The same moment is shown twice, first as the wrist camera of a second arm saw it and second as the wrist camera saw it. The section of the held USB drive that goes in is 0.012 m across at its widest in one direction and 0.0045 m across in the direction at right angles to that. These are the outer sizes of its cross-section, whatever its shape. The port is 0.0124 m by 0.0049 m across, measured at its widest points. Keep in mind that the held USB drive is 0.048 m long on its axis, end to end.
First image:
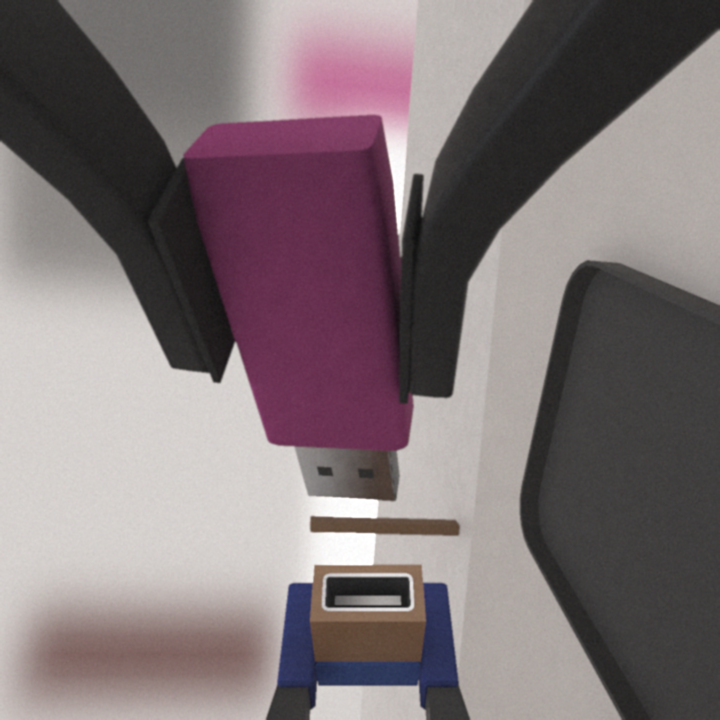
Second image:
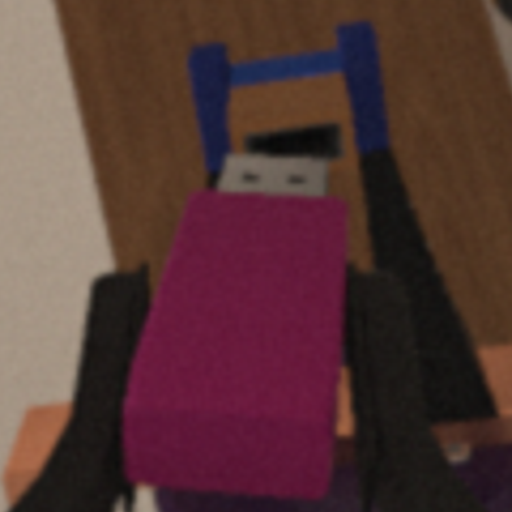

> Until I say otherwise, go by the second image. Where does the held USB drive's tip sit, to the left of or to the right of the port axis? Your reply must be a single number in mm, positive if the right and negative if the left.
-2.3

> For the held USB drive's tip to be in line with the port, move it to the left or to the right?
right

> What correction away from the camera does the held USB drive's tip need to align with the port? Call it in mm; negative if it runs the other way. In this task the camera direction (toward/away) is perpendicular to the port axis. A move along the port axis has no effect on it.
5.3

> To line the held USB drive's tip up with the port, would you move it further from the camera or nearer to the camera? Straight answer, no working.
further

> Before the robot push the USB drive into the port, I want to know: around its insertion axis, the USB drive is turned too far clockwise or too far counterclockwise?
Too far clockwise

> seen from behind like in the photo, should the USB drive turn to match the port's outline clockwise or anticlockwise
anticlockwise

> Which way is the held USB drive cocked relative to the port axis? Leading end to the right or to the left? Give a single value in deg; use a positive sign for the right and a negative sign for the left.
6.4

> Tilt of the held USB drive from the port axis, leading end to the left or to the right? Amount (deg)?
right, 6.4 deg
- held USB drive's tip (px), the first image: (354, 486)
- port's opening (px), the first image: (367, 591)
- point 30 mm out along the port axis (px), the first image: (367, 459)
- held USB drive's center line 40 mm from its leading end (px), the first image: (300, 216)
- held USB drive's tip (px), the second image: (277, 173)
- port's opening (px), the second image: (293, 146)
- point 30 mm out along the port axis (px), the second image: (304, 265)
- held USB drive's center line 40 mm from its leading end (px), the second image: (237, 391)
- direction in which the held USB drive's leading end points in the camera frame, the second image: [0.11, -0.37, 0.92]
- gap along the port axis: 17.9 mm
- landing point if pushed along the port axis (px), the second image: (274, 112)
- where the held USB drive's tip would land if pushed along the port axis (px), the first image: (355, 558)
